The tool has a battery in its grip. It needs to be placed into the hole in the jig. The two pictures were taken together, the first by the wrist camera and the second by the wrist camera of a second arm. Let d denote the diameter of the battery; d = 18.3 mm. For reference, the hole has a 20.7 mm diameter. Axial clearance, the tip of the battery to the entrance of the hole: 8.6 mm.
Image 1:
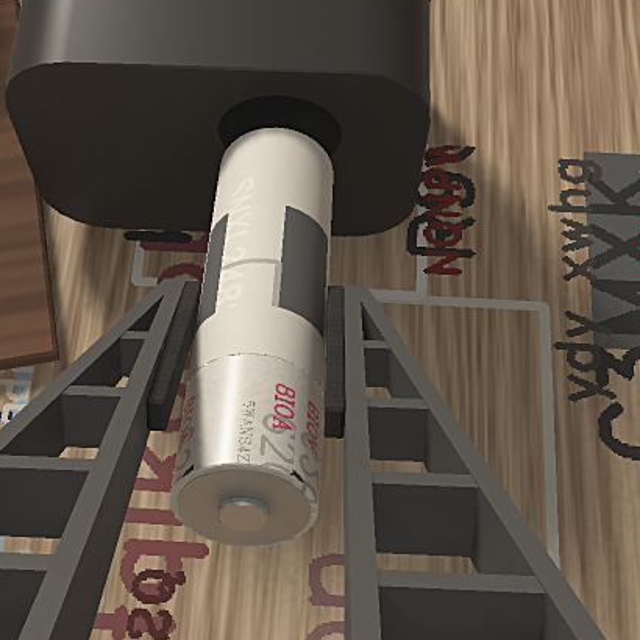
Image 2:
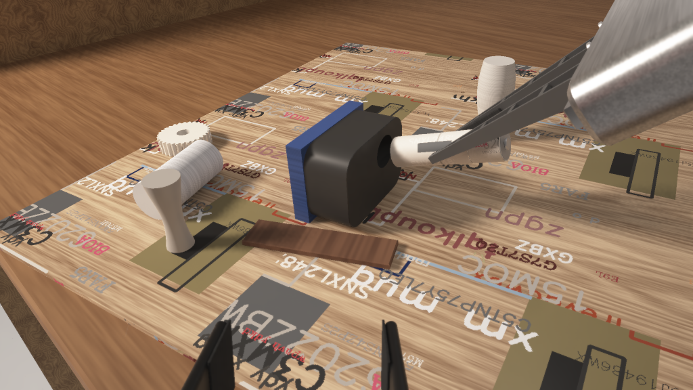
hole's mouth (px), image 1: x=279, y=134
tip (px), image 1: x=276, y=172
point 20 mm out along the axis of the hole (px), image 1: x=273, y=238
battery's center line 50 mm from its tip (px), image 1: x=253, y=413
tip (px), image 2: x=397, y=152
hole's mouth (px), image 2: x=384, y=151
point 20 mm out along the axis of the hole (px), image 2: x=415, y=158
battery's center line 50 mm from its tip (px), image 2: x=478, y=146
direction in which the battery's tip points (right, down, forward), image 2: [-0.81, 0.02, 0.59]
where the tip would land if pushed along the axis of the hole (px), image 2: x=384, y=149
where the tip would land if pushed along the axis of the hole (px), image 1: x=279, y=128

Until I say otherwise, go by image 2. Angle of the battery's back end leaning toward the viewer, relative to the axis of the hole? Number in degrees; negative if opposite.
9.5

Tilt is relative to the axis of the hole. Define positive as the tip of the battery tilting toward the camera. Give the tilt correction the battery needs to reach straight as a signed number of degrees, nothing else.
9.5

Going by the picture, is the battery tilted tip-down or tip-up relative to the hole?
tip-down

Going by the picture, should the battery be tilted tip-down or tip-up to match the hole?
tip-up

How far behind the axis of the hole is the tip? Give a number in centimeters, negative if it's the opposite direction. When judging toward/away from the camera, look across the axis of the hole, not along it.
-0.1

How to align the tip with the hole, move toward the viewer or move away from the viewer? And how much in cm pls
away, 0.1 cm

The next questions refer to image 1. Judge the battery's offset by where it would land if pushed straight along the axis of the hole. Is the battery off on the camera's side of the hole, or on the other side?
the camera's side

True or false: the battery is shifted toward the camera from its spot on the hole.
True
